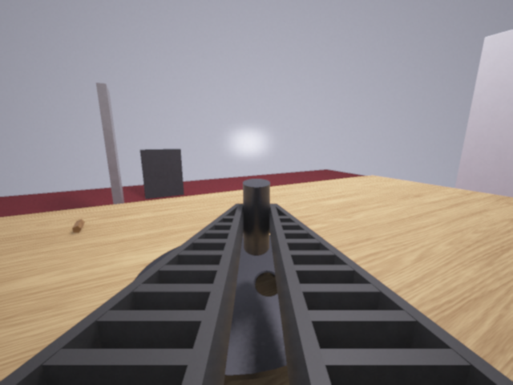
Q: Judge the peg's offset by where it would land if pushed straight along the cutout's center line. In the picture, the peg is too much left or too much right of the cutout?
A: Too much left
